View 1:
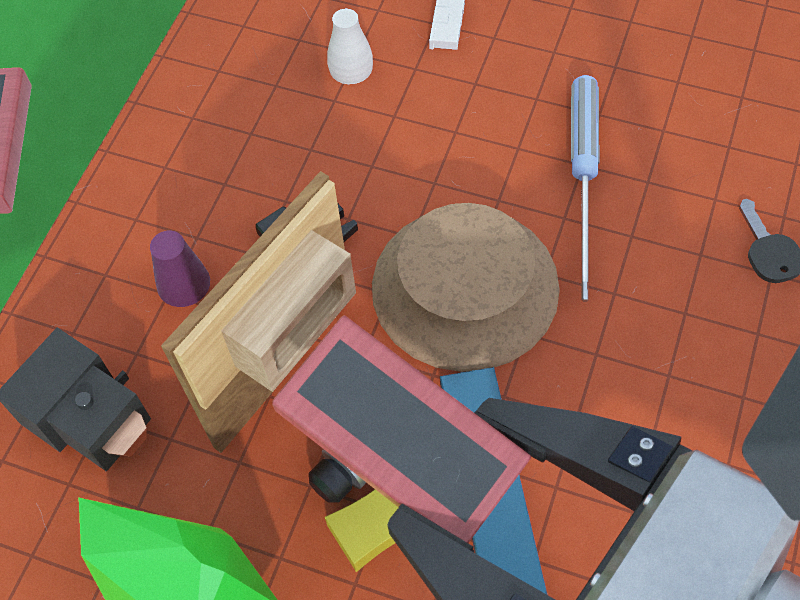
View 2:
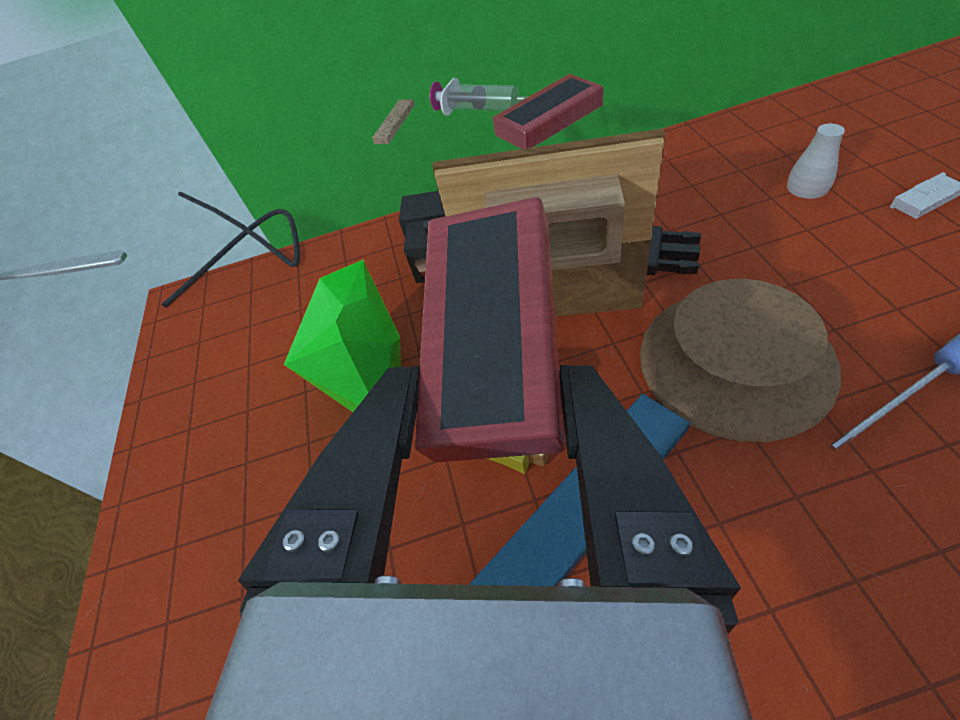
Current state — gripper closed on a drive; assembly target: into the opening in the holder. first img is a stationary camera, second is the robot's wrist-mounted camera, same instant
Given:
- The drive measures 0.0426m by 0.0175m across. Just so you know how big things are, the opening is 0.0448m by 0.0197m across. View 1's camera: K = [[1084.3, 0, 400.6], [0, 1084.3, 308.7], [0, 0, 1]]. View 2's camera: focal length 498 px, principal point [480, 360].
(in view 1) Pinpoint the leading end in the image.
[308, 362]
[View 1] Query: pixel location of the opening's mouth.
[311, 323]
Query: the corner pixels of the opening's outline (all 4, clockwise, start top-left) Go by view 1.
[341, 273], [345, 296], [280, 373], [273, 352]
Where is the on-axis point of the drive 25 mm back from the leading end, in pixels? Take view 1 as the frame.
[361, 403]
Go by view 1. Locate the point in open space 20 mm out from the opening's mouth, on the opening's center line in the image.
[349, 348]
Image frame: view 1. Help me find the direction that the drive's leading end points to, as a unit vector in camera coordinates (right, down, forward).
[-0.79, -0.59, 0.15]
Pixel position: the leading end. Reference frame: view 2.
[488, 223]
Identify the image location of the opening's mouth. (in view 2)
[555, 242]
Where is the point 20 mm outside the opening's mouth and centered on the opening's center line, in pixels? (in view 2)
[558, 273]
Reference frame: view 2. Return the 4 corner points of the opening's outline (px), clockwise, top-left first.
[502, 230], [607, 217], [606, 253], [507, 264]
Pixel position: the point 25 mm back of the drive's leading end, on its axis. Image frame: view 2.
[488, 279]
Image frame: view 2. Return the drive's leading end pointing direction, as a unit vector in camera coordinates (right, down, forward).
[0.00, -0.90, 0.44]
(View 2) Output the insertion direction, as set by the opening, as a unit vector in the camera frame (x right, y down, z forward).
[0.02, -0.80, 0.60]
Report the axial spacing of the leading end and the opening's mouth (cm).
2.32
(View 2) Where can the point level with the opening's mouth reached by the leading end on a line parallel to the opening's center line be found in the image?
[488, 186]
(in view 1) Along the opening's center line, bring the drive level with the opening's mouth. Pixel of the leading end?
[261, 330]
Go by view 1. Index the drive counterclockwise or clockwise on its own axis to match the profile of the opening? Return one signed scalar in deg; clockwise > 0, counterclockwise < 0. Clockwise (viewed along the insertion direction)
+7
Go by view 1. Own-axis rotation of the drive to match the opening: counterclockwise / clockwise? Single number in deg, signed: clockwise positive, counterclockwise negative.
+7
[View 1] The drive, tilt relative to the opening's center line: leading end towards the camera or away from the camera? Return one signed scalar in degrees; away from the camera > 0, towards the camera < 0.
-10
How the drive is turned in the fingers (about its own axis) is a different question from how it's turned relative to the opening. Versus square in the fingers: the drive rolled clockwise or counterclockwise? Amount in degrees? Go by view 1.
14 deg counterclockwise
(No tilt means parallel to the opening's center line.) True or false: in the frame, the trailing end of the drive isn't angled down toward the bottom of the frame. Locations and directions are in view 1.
False
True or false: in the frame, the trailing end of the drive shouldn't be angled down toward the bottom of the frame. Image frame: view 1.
True
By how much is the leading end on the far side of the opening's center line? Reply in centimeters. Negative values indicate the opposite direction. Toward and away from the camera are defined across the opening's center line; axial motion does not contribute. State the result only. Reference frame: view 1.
-3.87
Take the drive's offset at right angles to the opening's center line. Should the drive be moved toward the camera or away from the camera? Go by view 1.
away from the camera
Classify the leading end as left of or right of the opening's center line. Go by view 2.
Left
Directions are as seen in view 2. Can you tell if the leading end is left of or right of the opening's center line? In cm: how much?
2.64 cm left
